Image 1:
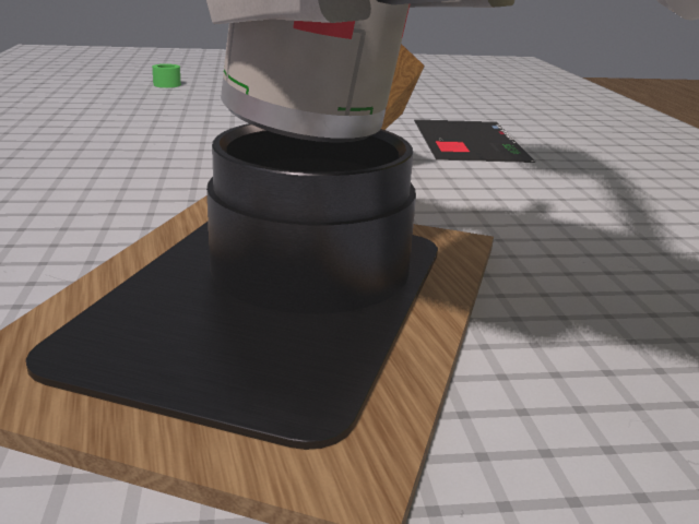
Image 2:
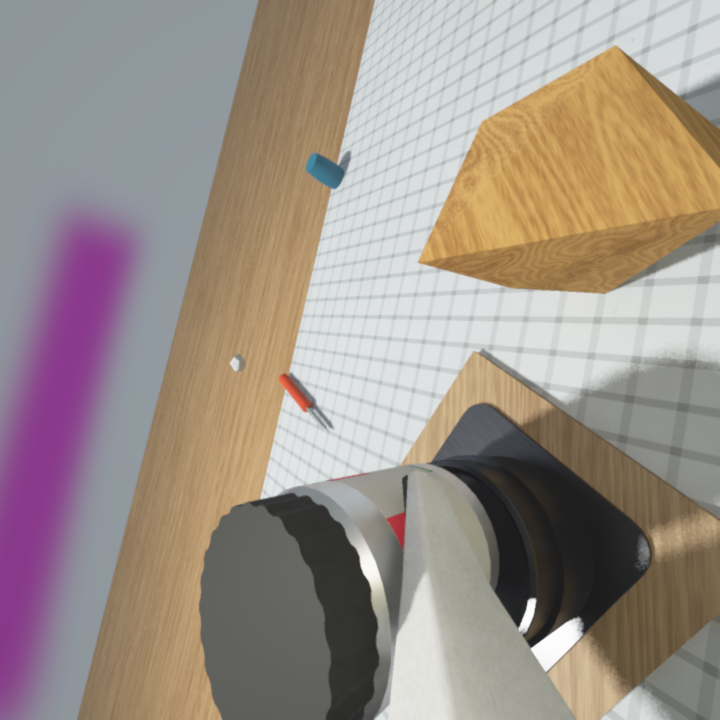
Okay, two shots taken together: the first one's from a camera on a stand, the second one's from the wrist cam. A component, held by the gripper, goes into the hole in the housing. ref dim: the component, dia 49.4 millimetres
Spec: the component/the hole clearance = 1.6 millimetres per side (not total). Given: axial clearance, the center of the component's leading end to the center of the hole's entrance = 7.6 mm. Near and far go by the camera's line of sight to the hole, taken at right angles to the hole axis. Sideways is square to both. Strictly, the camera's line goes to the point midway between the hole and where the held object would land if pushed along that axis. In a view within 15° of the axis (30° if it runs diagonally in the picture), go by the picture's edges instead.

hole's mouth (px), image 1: [313, 142]
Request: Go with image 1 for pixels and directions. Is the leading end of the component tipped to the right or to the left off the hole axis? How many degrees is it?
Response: 9° left
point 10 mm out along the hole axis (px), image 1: [314, 110]
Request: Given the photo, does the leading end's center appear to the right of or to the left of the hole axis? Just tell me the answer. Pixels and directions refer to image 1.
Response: left
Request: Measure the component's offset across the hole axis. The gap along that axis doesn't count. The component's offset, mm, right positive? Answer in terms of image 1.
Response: -3.8 mm
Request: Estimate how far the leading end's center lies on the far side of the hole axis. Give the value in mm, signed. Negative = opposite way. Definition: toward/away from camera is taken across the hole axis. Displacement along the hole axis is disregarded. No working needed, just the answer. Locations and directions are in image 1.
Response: 3.7
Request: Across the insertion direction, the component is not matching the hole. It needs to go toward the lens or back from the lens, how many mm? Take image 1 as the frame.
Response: Toward the lens, 3.7 mm.
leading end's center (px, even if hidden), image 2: [430, 537]
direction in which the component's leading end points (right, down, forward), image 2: [0.66, 0.12, 0.74]
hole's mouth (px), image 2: [449, 550]
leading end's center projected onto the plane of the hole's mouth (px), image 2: [443, 534]
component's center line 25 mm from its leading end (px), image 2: [385, 559]
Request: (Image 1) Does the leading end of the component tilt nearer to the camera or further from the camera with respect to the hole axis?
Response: further
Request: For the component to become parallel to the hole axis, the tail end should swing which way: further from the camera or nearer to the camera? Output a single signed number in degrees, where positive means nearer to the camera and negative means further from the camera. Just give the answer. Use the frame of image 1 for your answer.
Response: -3
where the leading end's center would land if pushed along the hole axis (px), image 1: [300, 139]
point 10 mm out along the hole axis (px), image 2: [431, 555]
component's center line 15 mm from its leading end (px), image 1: [309, 66]
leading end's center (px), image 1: [301, 115]
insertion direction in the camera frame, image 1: [-0.04, 0.91, 0.42]
